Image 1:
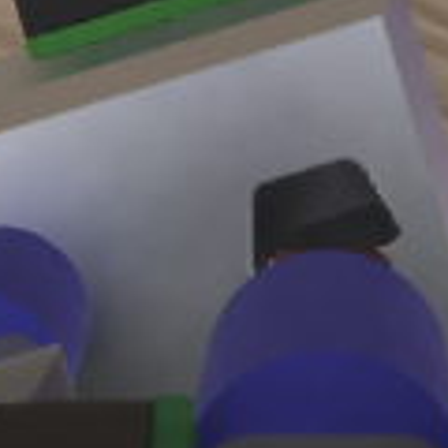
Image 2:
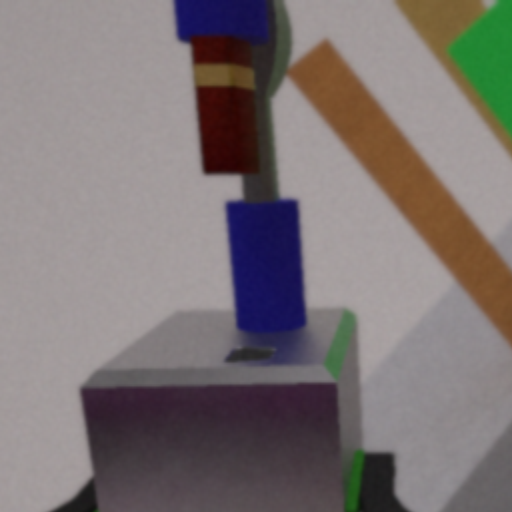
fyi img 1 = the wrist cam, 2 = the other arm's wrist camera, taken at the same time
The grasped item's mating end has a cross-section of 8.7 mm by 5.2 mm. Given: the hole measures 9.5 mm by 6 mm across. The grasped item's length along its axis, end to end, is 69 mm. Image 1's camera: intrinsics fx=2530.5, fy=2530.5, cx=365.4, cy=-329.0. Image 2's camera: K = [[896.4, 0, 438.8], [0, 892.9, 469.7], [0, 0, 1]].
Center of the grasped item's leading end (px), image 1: [329, 298]
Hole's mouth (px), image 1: [316, 218]
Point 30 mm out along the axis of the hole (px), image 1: [334, 319]
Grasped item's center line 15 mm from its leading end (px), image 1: [327, 366]
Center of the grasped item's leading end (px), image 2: [234, 174]
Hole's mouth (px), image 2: [250, 354]
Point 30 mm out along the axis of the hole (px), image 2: [230, 129]
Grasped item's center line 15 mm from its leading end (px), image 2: [224, 51]
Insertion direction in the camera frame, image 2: [0.01, 0.94, 0.35]
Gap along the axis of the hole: 2.43 cm
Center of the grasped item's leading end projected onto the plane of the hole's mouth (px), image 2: [250, 353]
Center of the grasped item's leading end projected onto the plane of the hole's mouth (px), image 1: [315, 219]

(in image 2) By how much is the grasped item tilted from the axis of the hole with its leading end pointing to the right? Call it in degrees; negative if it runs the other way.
0

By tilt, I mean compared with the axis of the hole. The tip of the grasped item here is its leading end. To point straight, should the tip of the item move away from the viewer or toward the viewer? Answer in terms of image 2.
away

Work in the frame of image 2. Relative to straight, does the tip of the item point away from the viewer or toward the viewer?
toward

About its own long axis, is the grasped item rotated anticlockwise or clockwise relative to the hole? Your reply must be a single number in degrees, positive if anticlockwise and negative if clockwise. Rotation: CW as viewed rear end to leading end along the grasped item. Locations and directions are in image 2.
-17

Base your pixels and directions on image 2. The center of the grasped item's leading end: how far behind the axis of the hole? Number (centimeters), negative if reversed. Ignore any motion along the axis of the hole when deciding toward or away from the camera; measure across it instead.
0.01

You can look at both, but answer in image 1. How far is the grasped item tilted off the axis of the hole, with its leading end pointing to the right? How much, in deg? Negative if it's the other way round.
2

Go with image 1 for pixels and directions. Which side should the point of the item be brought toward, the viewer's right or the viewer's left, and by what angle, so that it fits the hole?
The viewer's left, 2°
